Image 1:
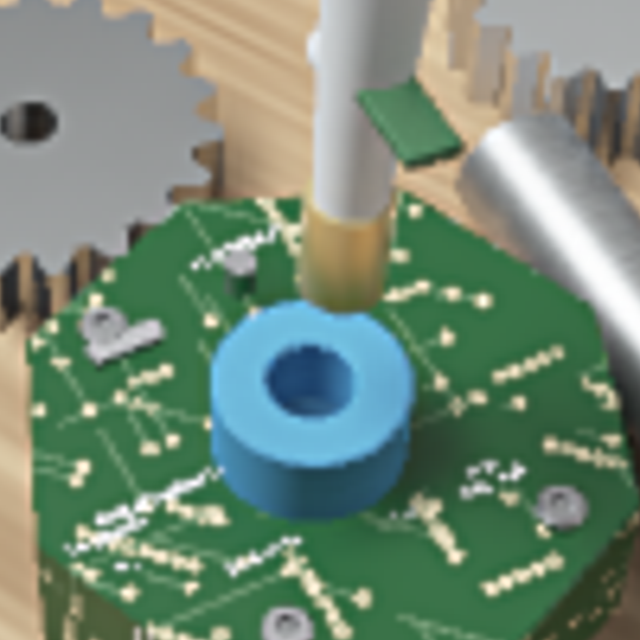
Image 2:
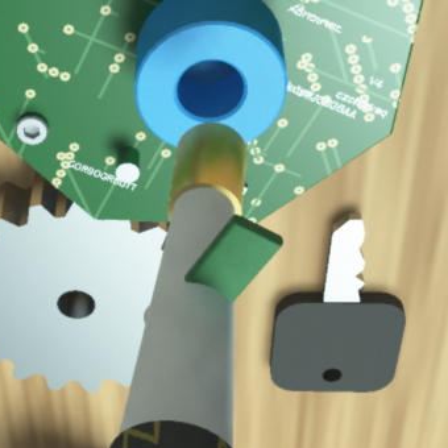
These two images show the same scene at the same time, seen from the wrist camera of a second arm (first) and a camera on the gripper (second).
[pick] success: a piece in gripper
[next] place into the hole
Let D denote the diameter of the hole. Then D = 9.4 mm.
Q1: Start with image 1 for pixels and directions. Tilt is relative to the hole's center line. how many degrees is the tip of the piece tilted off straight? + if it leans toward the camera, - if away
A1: +5°

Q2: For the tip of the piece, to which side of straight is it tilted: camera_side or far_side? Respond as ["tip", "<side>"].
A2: ["tip", "camera_side"]
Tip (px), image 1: (340, 284)
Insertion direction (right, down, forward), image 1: [0.04, 0.66, 0.75]
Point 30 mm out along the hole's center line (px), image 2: (214, 225)
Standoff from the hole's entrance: 17.8 mm
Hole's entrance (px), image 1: (312, 379)
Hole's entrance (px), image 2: (210, 91)
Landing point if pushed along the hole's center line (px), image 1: (332, 390)
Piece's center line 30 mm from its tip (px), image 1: (367, 60)

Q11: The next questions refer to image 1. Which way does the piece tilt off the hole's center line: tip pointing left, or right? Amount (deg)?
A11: Left, 2°

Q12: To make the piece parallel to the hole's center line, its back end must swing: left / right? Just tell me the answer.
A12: Left
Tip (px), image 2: (211, 149)
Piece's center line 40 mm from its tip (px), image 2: (183, 376)
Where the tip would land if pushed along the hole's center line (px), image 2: (209, 75)
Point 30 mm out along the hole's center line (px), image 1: (322, 194)

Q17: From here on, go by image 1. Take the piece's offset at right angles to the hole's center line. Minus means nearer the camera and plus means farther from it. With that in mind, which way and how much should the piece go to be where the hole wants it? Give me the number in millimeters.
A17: +1.2 mm

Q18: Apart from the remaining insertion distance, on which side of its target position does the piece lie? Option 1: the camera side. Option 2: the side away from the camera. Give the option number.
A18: 1

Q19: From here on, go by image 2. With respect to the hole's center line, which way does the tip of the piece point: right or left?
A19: Right

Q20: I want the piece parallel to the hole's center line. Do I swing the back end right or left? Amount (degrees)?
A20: Right, 5°
